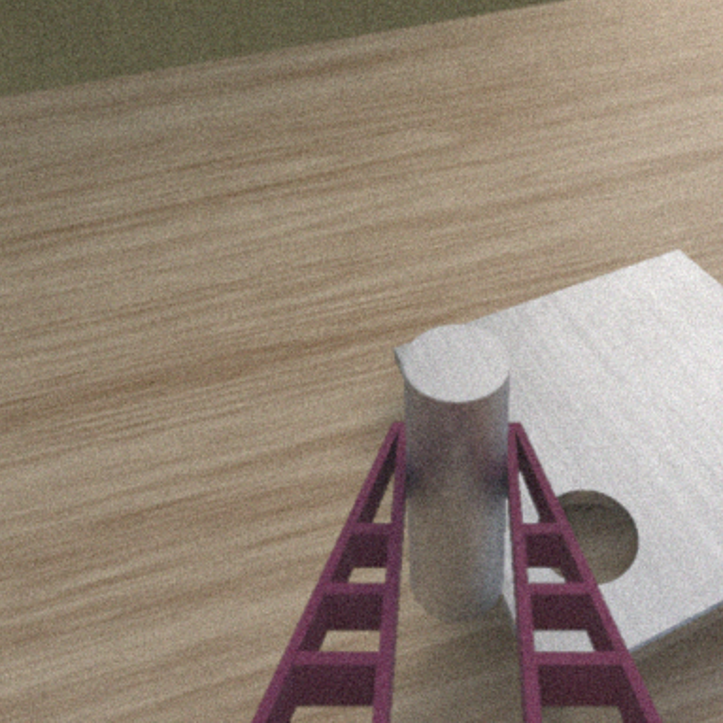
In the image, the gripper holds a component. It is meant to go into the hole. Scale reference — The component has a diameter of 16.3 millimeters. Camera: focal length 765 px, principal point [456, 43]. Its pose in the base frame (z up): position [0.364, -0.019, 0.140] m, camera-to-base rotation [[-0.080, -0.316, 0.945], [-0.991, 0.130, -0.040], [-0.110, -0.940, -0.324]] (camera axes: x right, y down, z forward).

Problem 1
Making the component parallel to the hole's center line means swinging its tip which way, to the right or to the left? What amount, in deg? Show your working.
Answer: Tip at [456, 573]
30 mm back along its center line: [456, 437]
If it were straight, that would be at [436, 438]
The difference has a component of 20.7 px to the right
At about 6.3 px/mm, that's 20.7 / 6.3 = 3.3 mm
Its tail end leans asin(3.3 / 30) = 6° that way, so its tip points to the left
Final answer: right, 6 deg
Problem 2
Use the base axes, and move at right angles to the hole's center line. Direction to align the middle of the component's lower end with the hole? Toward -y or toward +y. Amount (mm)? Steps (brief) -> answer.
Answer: Move to the right ≈ 23.4 mm, along [-0.05, -1.00, 0.00]
Move away from the viewer ≈ 6.0 mm, along [1.00, -0.05, 0.00]
y: 23.4 × -1.0 + 6.0 × -0.05 = -23.7 mm
Final answer: -y, 23.7 mm
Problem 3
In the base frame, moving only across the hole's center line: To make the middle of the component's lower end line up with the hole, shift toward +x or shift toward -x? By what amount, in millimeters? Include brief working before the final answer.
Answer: Move to the right ≈ 23.4 mm, along [-0.05, -1.00, 0.00]
Move away from the viewer ≈ 6.0 mm, along [1.00, -0.05, 0.00]
x: 23.4 × -0.05 + 6.0 × 1.0 = 4.8 mm
Final answer: +x, 4.8 mm
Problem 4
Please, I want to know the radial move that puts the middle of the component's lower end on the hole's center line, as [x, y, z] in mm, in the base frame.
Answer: [4.8, -23.7, 0.0]
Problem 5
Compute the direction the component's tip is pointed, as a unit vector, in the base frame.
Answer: [0.01, 0.11, -0.99]
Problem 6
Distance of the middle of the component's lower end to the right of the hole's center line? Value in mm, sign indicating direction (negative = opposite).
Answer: -23.4
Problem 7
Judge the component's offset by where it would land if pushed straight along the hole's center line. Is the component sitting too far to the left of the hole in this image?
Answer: Yes
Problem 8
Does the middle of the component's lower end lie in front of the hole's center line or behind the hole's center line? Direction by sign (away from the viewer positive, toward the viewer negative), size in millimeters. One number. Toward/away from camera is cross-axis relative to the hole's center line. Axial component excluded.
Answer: -6.0
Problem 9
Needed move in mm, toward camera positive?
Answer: -6.0 mm
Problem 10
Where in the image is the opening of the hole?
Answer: [586, 534]
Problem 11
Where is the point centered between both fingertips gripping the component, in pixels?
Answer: [456, 436]
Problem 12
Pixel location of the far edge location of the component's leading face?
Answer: [455, 529]
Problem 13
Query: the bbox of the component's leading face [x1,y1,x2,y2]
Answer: [409, 529, 504, 622]
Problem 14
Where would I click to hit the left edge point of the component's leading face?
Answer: [409, 574]
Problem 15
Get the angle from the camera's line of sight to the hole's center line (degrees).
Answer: 38 deg
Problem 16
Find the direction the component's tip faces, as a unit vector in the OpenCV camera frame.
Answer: [0.00, 0.95, 0.33]
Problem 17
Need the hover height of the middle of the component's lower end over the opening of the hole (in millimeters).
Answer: 2.0 mm
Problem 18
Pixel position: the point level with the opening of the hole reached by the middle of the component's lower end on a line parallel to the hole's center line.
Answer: [458, 581]
